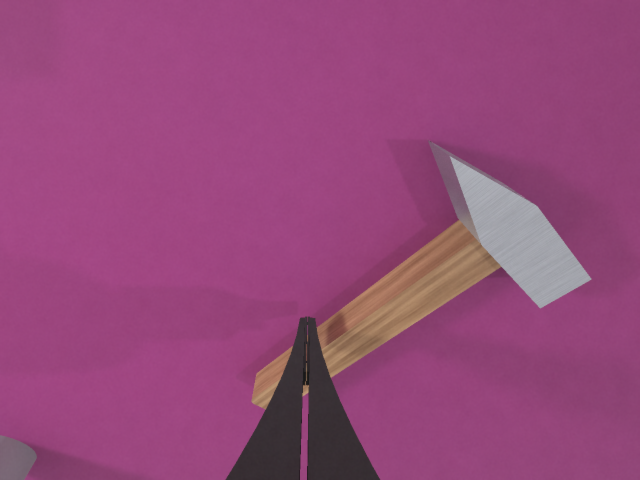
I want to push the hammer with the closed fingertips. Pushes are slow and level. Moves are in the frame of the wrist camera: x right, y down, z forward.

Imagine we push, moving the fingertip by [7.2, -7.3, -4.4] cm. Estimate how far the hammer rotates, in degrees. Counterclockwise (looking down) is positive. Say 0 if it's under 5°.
-30
